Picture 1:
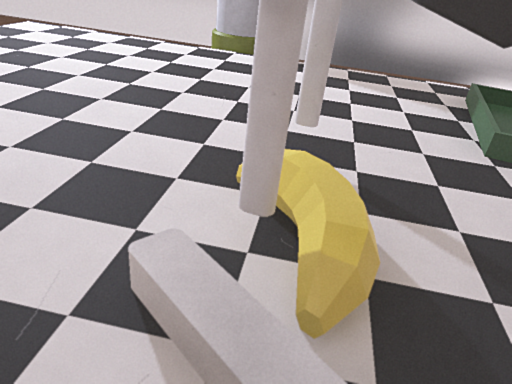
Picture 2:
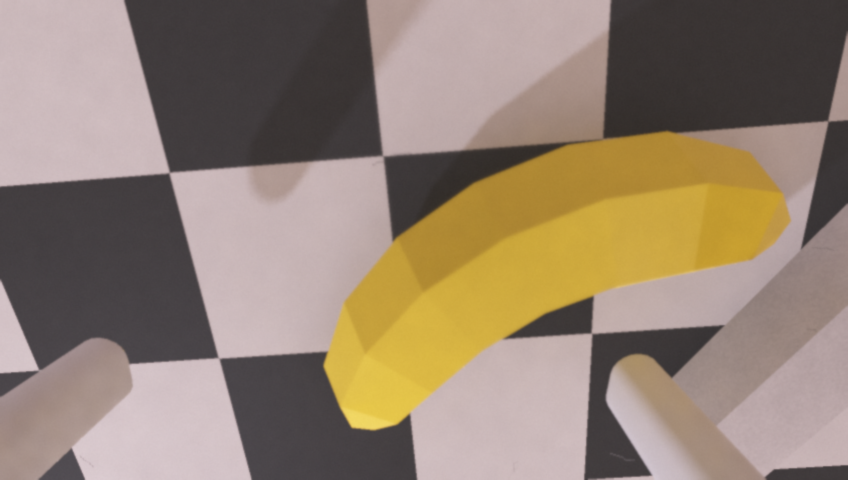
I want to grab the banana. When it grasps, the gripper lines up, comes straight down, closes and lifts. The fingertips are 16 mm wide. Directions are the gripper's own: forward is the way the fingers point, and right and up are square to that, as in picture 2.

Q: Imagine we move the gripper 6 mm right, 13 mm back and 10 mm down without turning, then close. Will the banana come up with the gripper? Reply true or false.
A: false

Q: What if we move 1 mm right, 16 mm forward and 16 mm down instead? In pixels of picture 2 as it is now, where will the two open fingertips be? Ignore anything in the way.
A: (188, 383) and (576, 394)
